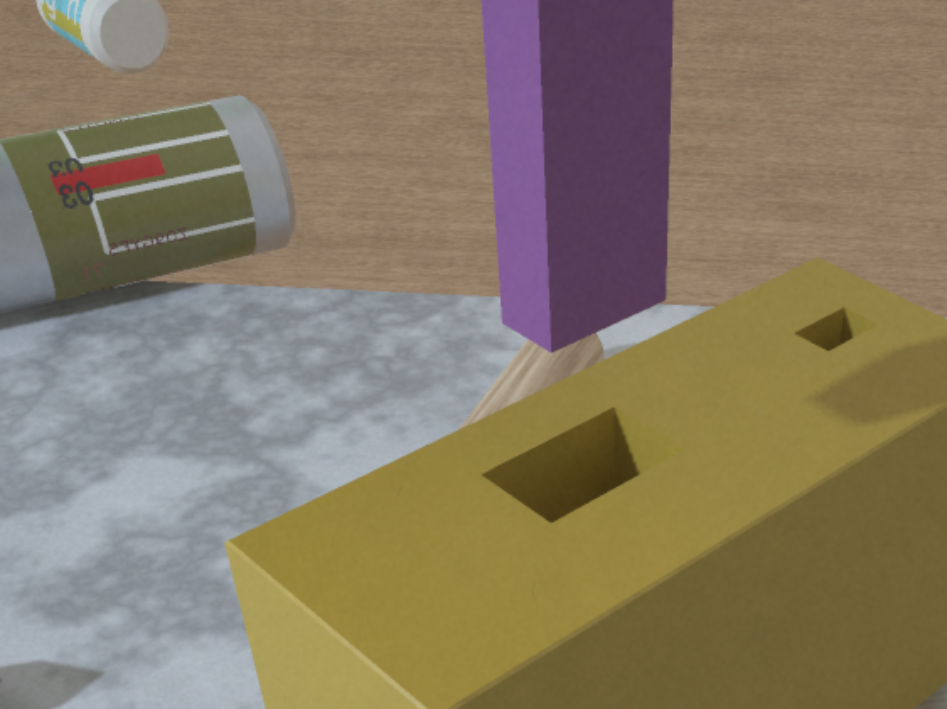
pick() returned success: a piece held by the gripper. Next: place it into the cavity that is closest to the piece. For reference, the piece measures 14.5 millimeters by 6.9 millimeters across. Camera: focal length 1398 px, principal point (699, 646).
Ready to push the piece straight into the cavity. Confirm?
Yes. It's lined up and straight, so guide it straight in.
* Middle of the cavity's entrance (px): (584, 461)
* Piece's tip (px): (585, 313)
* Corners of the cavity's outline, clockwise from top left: (480, 474), (614, 406), (684, 449), (551, 523)
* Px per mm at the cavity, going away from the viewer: 5.7
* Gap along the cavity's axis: 16.9 mm
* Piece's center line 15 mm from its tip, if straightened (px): (582, 159)
